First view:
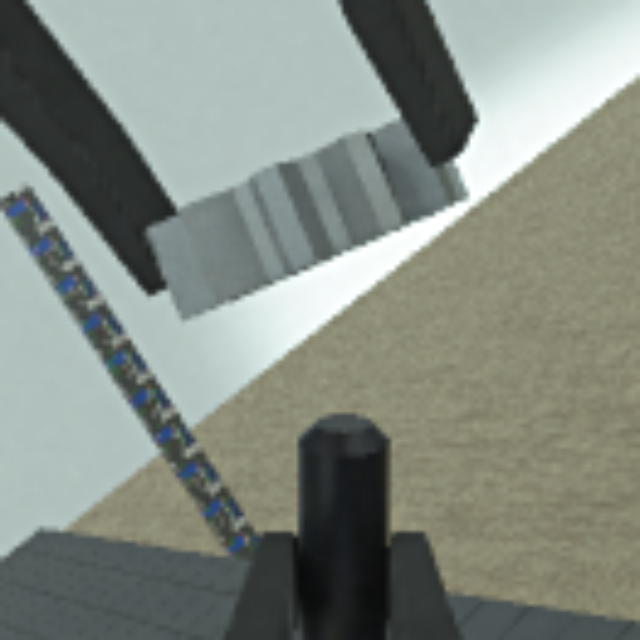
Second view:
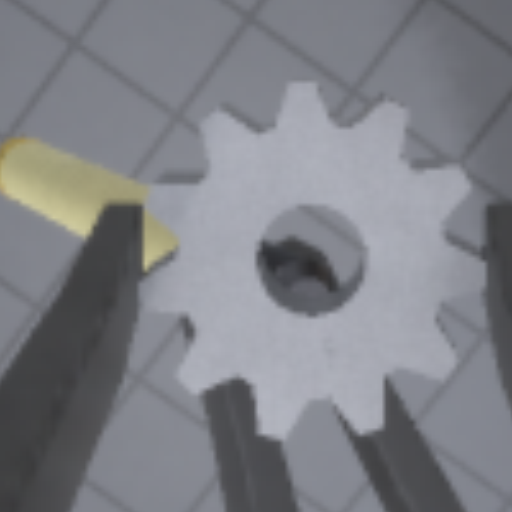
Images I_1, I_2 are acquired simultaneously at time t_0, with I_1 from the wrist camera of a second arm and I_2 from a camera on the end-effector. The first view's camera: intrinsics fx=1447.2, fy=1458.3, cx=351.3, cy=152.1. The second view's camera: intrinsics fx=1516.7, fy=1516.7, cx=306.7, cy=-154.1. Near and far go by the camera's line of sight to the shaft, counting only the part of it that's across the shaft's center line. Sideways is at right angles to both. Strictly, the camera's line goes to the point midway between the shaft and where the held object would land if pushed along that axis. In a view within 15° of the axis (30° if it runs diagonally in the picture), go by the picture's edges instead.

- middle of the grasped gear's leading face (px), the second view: (312, 243)
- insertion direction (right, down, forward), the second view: [-0.43, 0.07, 0.90]
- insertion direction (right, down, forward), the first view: [0.00, 0.99, 0.14]
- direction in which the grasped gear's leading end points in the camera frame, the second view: [0.01, 0.10, 0.99]
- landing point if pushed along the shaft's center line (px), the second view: (256, 221)
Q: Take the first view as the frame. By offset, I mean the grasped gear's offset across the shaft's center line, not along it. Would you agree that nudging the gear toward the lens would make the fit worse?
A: No
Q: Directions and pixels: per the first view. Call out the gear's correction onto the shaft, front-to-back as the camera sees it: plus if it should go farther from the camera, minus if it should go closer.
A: -12.5 mm
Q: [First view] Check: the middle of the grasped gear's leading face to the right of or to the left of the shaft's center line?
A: left
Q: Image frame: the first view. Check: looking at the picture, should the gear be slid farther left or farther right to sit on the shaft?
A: Farther right
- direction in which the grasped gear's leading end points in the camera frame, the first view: [0.39, 0.92, -0.08]
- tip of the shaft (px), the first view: (343, 422)
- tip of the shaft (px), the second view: (307, 304)
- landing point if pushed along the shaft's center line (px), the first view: (326, 389)
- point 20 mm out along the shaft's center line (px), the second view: (384, 341)
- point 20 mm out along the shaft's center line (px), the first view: (343, 244)
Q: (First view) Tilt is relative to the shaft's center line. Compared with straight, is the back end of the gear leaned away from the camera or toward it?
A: Away from the camera
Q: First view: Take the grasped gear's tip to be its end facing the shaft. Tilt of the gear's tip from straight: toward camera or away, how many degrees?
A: Toward, 13°
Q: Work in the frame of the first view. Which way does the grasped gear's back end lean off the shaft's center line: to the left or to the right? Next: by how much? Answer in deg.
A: left, 23 degrees
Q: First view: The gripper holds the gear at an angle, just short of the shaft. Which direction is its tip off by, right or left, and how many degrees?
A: Right, 23 degrees
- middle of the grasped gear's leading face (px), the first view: (326, 260)
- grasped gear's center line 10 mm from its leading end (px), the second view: (311, 258)
